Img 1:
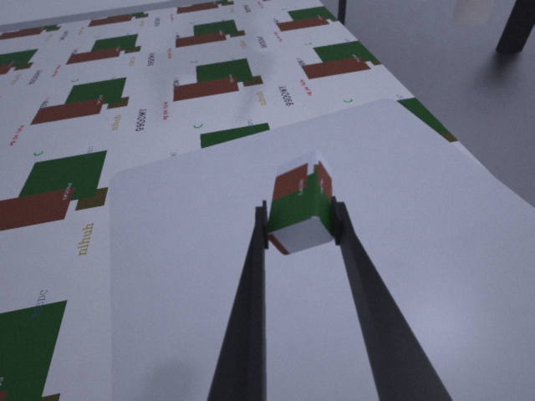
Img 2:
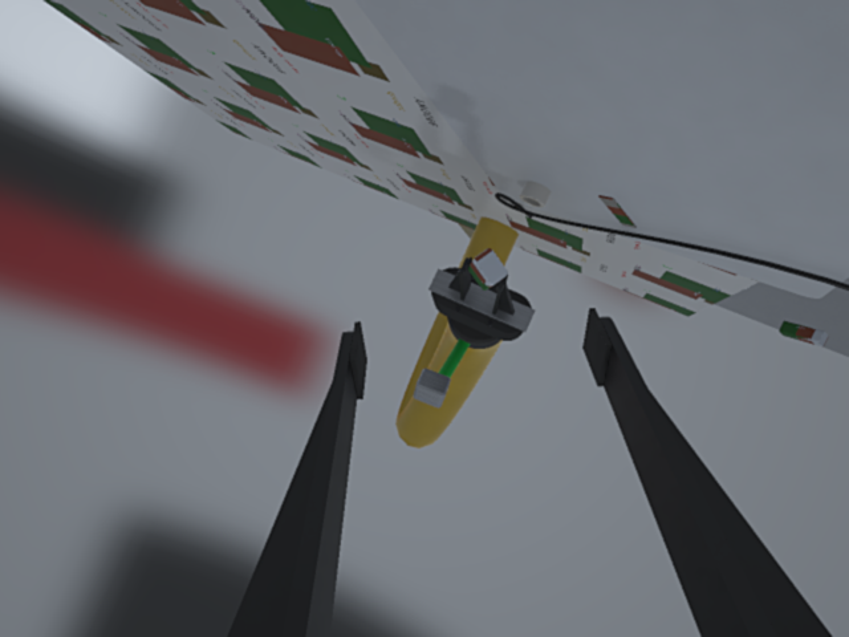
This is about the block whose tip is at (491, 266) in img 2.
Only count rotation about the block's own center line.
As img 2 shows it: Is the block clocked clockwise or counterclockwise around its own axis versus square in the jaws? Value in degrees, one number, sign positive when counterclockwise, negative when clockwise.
-30

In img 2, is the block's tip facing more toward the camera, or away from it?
Toward
